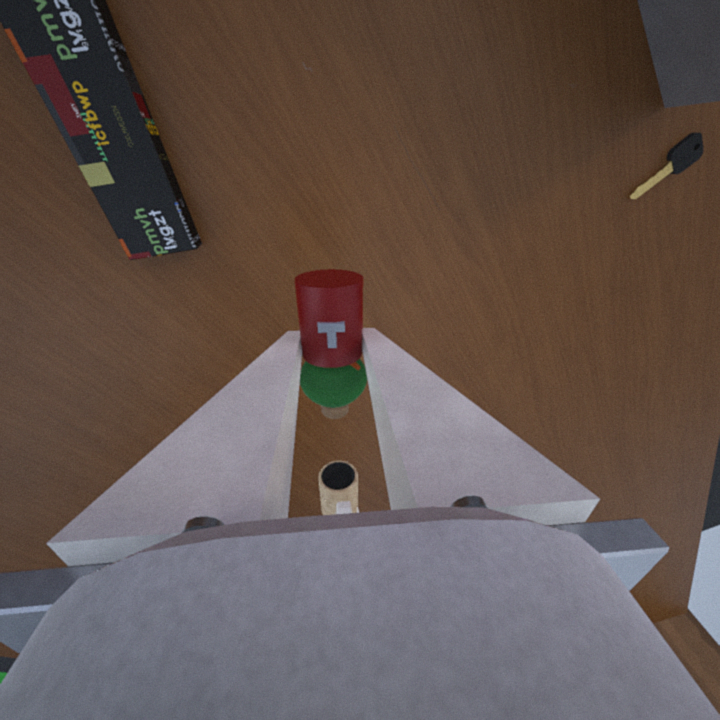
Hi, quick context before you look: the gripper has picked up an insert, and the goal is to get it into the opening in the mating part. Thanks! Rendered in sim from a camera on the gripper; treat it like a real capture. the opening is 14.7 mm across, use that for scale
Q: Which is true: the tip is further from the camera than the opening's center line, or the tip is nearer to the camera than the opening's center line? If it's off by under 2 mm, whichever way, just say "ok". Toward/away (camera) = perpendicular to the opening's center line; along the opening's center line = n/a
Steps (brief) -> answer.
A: Tip at (335, 410), opening at (338, 475)
Gap along the axis ≈ 20.8 mm
Pushed straight in, it lands at (336, 441)
Its miss has a component of 33.4 px further from the camera
Scale that way ≈ 1.6 px/mm
Offset = 33.4 / 1.6 = 20.9 mm
So: Further
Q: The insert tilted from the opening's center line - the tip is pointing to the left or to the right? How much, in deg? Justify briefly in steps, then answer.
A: Tip at (335, 410)
50 mm back along its center line: (330, 311)
If it were straight, that would be at (330, 311)
The difference has a component of 0.0 px to the left
At about 2.55 px/mm, that's 0.0 / 2.55 = 0.0 mm
Its rear end leans asin(0.0 / 50) = 0° that way
So: 0°
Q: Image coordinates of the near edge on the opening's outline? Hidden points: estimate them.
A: (338, 489)
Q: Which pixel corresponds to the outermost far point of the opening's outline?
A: (337, 462)
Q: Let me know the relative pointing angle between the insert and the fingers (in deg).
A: 90
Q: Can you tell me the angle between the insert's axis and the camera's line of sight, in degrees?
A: 50
